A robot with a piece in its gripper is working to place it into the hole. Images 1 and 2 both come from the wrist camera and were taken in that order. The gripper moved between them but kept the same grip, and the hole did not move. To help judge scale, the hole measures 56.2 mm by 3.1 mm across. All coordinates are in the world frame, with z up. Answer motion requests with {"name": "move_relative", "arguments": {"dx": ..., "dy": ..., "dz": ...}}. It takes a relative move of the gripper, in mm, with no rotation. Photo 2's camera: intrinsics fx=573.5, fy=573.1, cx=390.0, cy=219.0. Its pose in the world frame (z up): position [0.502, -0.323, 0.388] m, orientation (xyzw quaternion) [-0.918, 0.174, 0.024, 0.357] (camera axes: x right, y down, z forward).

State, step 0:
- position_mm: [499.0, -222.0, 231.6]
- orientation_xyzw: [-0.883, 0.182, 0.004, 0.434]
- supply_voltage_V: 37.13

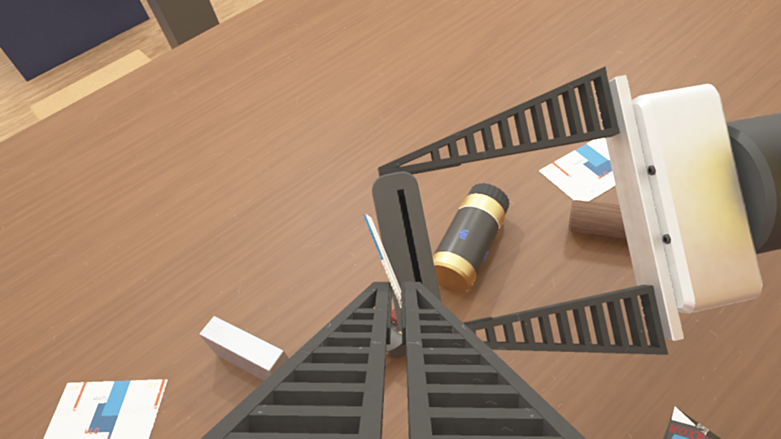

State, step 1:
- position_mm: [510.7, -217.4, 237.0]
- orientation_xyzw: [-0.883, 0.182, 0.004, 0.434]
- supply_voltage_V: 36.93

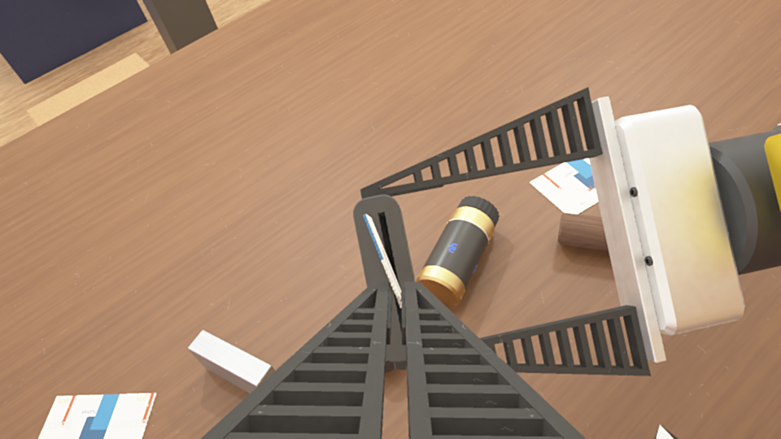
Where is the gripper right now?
[510.7, -217.4, 237.0]
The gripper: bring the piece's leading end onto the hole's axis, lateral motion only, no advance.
{"name": "move_relative", "arguments": {"dx": 0.1, "dy": 0.0, "dz": 0.0}}
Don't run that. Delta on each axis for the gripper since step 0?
[11.7, 4.6, 5.4]
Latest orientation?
[-0.883, 0.182, 0.004, 0.434]
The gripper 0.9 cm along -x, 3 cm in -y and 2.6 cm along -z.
{"name": "move_relative", "arguments": {"dx": -9.0, "dy": -30.0, "dz": -26.0}}
